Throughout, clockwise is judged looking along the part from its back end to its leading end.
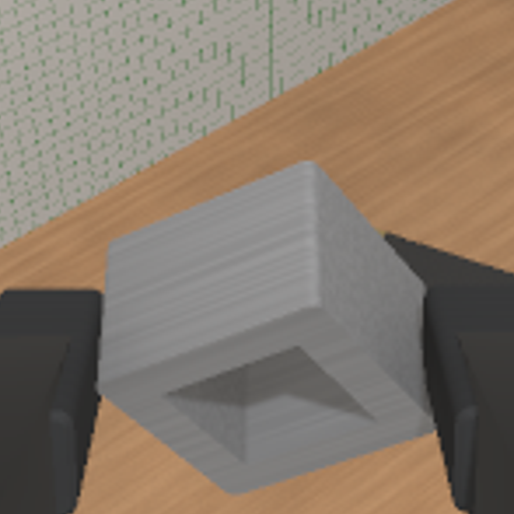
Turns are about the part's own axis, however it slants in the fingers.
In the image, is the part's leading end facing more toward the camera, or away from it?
away
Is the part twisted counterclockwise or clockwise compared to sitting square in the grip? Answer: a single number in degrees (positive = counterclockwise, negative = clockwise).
+32
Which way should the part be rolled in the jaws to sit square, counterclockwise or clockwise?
clockwise
